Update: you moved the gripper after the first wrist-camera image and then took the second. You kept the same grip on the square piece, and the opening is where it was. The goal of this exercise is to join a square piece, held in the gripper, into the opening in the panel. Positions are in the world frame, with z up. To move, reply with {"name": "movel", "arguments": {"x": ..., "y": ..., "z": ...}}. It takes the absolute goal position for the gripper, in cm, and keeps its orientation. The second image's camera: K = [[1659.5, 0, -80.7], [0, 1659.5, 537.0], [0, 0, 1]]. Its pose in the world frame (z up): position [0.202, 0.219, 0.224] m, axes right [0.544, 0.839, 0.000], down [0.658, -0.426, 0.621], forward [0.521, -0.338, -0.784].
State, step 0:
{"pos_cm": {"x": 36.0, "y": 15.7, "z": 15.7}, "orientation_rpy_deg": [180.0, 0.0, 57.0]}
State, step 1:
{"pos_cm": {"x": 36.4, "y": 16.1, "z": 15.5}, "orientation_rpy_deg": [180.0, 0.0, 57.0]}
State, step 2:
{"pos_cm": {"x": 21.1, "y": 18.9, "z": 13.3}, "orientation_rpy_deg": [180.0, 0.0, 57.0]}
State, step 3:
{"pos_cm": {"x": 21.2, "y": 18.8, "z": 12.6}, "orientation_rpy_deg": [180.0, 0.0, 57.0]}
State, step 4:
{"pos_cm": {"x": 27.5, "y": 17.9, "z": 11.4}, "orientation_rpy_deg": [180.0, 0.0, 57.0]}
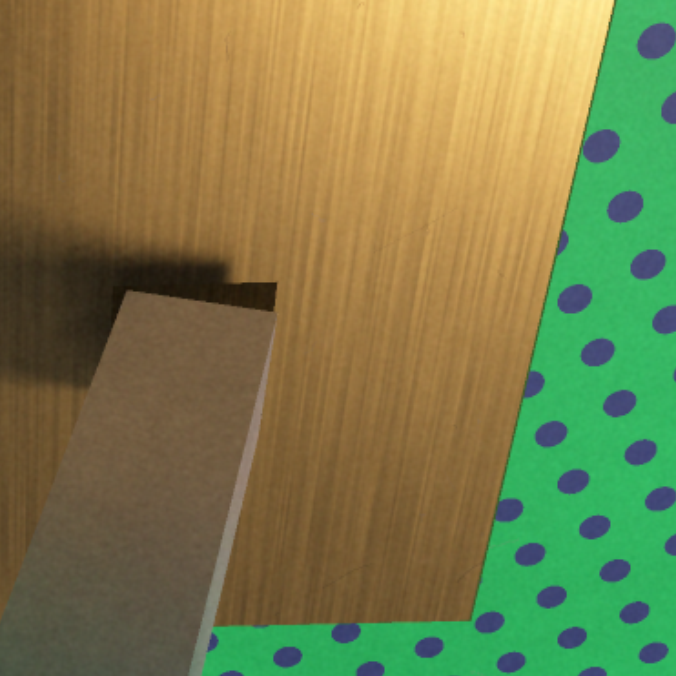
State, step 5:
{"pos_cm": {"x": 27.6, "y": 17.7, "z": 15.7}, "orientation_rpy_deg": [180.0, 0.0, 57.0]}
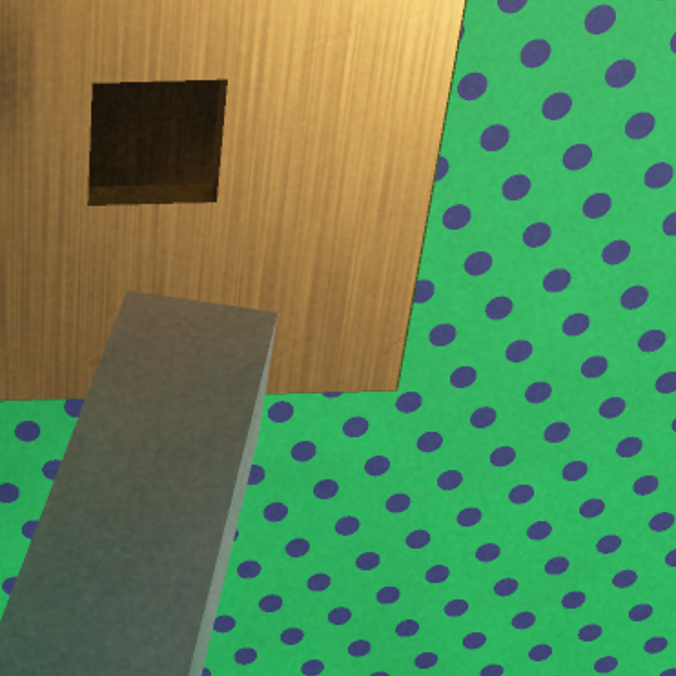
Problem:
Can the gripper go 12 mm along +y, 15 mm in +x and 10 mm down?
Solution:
{"name": "movel", "arguments": {"x": 29.1, "y": 18.9, "z": 14.7}}
